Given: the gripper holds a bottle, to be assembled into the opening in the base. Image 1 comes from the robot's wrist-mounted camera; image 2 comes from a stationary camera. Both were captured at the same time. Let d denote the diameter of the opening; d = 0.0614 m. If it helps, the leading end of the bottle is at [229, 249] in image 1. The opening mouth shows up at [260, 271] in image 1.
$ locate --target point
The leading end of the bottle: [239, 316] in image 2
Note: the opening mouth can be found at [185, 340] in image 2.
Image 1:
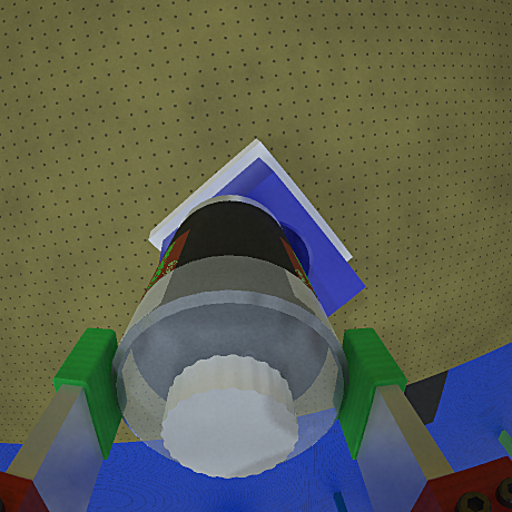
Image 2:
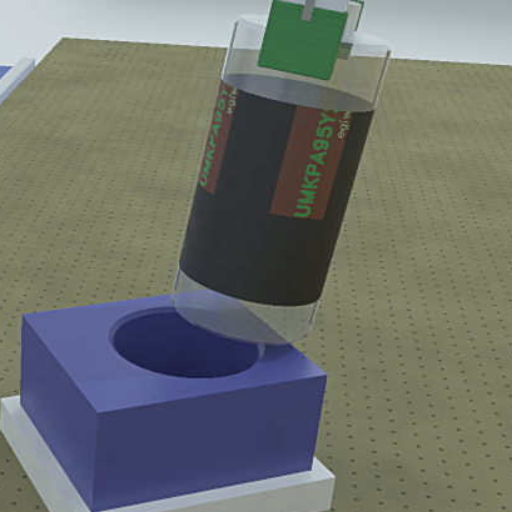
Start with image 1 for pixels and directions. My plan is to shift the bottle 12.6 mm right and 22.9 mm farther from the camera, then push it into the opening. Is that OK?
Not yet. Swing the bottle's rear end 4 deg right and 7 deg farther from the camera, pivoting on its leading end. Then make that move, and guide it straight in.
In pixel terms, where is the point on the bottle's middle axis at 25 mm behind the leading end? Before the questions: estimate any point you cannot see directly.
[229, 265]
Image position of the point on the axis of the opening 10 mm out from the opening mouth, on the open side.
[263, 279]
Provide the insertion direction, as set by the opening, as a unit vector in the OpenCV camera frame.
[-0.10, -0.34, 0.93]
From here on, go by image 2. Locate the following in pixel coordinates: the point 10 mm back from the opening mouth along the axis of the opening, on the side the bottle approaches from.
[187, 319]
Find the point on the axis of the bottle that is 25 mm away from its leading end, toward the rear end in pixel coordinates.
[253, 262]
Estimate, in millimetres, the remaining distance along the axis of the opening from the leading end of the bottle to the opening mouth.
6.6 mm
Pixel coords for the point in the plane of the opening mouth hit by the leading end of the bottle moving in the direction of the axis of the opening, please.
[237, 329]
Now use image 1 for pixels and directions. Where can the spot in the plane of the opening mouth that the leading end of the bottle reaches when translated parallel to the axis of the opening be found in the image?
[228, 244]
